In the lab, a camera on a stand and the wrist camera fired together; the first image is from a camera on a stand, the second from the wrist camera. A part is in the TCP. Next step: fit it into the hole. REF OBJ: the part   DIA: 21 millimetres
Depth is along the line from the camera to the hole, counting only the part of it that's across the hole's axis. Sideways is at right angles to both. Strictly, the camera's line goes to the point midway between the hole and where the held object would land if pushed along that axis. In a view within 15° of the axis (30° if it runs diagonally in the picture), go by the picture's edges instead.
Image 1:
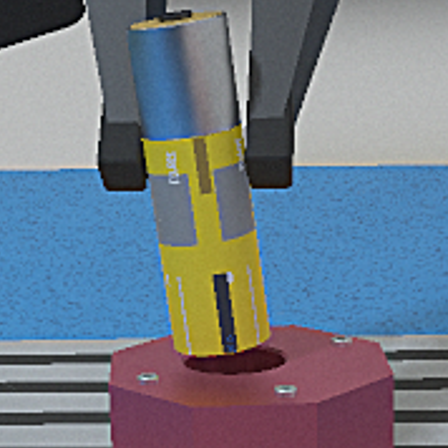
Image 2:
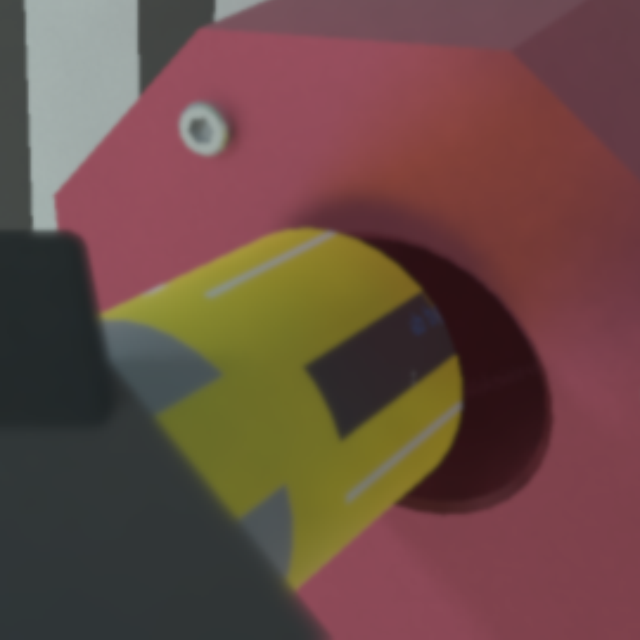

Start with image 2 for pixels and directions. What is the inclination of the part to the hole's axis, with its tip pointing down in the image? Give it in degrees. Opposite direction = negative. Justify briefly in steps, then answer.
Tip at [328, 359]
10 mm back along its center line: [261, 403]
If it were straight, that would be at [263, 417]
The difference has a component of 11.7 px up in the image
At about 14.8 px/mm, that's 11.7 / 14.8 = 0.8 mm
Its rear end leans asin(0.8 / 10) = 5° that way, so its tip points down in the image
=> 5

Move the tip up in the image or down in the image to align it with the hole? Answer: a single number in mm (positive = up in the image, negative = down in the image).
-4.1

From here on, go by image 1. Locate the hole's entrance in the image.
[234, 358]

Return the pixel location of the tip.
[222, 341]

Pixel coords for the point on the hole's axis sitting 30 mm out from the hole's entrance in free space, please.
[230, 225]

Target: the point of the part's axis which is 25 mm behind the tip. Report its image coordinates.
[206, 230]

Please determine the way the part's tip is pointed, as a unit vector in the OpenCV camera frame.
[0.16, 0.95, 0.25]

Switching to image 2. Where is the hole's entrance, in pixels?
[394, 374]

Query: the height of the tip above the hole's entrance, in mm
4.8 mm

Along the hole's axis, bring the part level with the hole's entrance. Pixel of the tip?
[356, 334]

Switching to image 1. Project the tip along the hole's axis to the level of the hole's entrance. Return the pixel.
[223, 363]

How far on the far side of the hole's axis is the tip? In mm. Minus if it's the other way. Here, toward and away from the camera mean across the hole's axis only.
-3.1
